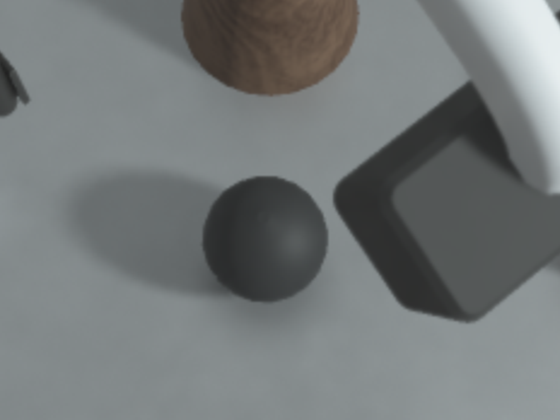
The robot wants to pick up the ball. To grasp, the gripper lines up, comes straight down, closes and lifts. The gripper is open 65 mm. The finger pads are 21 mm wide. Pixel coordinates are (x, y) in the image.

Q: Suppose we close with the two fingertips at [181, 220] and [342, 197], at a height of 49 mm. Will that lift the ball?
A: No
